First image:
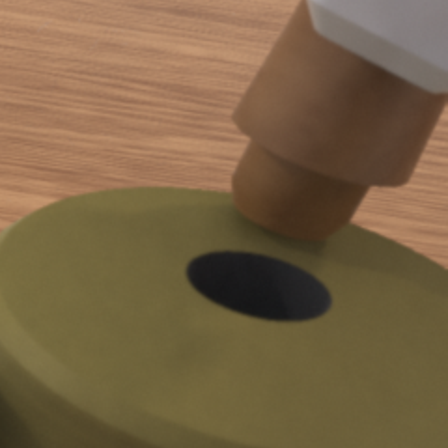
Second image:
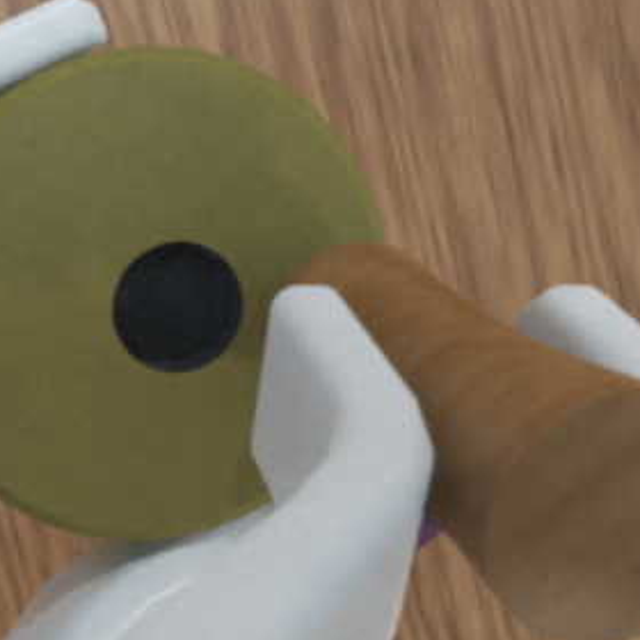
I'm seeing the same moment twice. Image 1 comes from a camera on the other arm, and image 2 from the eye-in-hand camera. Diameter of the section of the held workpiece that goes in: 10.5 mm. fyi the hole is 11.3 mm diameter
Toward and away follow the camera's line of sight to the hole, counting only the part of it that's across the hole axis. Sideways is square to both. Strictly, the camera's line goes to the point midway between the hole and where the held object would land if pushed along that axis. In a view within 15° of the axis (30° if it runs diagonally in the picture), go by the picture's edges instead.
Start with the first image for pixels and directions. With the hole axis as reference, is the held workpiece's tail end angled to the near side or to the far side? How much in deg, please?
far side, 5°
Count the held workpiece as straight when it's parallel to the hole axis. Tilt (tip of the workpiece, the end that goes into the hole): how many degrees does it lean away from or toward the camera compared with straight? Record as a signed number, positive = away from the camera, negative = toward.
-5°
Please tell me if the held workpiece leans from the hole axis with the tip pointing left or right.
left
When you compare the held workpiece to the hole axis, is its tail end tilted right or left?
right
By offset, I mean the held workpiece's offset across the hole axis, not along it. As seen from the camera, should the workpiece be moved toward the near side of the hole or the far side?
near
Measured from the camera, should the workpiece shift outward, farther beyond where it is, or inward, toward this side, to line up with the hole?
Inward
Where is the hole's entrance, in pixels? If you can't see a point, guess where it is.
(257,284)
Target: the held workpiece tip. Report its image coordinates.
(280,216)
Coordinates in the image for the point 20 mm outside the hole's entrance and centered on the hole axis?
(352,30)
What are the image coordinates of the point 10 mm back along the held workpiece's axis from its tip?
(339,107)
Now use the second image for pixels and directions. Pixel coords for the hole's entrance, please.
(177,308)
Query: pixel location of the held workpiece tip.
(322,313)
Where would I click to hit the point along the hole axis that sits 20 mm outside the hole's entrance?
(234,338)
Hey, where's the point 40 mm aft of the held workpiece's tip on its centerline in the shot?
(577,492)
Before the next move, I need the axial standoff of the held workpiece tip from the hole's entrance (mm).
1 mm
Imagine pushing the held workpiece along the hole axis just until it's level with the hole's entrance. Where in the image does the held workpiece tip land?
(319,312)
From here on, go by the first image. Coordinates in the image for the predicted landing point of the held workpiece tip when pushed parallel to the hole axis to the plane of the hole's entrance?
(276,224)
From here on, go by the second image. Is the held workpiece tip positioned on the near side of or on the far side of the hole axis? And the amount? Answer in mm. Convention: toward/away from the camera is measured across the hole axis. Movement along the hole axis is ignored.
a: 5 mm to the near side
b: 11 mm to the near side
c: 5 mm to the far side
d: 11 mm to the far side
d
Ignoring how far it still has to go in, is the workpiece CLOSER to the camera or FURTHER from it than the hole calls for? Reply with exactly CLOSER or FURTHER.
FURTHER
